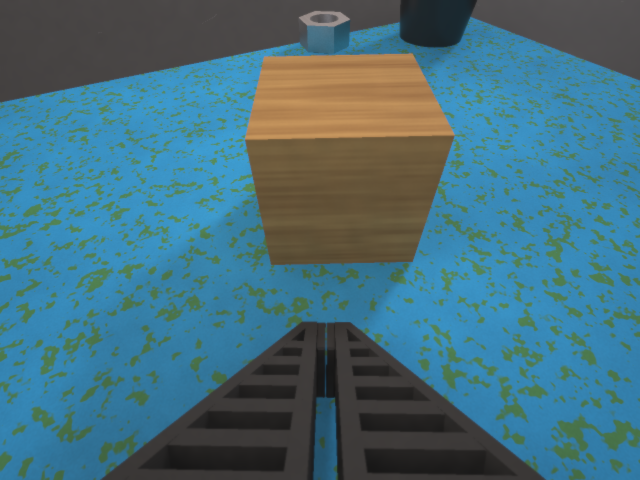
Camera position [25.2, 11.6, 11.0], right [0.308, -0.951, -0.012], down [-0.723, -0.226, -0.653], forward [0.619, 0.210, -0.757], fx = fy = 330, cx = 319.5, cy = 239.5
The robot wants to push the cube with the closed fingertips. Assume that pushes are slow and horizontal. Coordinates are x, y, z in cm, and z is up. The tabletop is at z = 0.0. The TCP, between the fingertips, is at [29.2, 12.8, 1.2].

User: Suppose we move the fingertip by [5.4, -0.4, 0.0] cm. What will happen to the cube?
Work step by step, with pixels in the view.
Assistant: The push goes from [326, 344] to [373, 224].
In the view, it goes mostly up.
The center of mass is at [340, 161]. Projected to the push's height, it's at [338, 194].
The push's line passes right of the center of mass.
Pushing up, right of the center of mass, turns it counterclockwise.
Answer: It slides, and turns counterclockwise by about 10° (seen from above).

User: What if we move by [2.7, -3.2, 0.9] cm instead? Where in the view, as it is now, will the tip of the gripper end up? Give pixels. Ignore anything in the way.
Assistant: [445, 283]

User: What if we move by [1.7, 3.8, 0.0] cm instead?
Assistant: [238, 271]

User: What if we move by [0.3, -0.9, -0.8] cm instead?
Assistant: [354, 352]

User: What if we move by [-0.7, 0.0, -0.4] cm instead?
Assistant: [318, 372]
